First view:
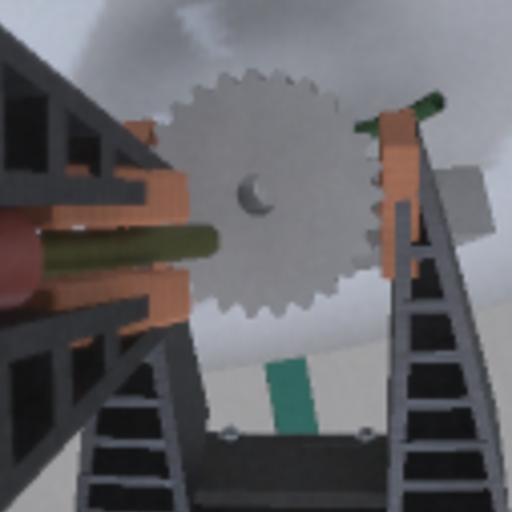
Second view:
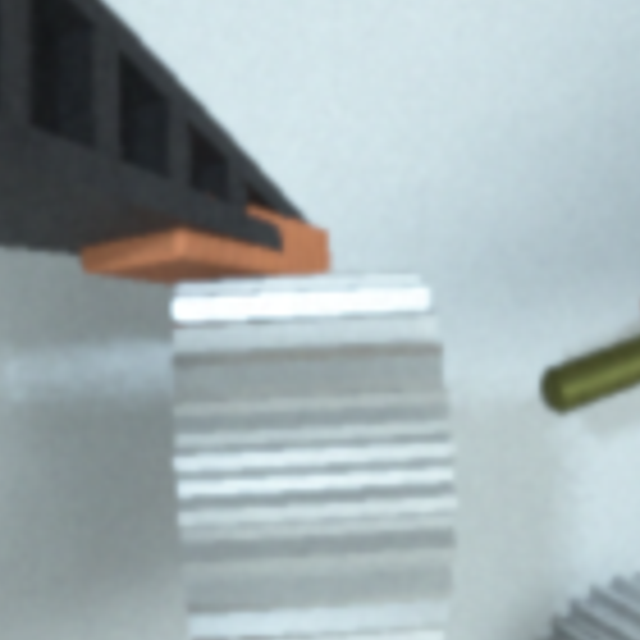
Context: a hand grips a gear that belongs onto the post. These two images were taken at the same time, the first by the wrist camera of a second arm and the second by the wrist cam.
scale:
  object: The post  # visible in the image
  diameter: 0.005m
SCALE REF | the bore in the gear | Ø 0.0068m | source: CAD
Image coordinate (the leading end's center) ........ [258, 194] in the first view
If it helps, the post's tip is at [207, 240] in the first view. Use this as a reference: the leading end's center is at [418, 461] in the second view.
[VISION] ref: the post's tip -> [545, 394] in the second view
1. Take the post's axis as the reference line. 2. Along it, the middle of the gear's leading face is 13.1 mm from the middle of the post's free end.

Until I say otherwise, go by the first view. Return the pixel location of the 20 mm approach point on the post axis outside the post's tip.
[260, 235]

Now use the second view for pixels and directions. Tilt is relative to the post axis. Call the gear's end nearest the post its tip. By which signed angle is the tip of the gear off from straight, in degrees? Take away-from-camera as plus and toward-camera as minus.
-2.4°

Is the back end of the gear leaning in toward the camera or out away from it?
away

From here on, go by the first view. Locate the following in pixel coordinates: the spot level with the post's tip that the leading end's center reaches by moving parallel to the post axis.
[222, 193]

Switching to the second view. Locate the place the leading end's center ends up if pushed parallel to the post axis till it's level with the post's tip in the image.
[531, 420]

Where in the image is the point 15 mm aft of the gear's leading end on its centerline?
[273, 469]

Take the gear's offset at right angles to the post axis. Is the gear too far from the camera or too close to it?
Too far from the camera, by 6.9 mm.

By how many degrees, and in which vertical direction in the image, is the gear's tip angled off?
16.4° down

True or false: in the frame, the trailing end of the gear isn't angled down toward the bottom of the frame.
True

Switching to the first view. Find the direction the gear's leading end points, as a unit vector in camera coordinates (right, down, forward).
[-0.22, 0.05, -0.97]

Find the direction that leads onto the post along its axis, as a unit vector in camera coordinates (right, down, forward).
[-0.48, 0.00, -0.88]
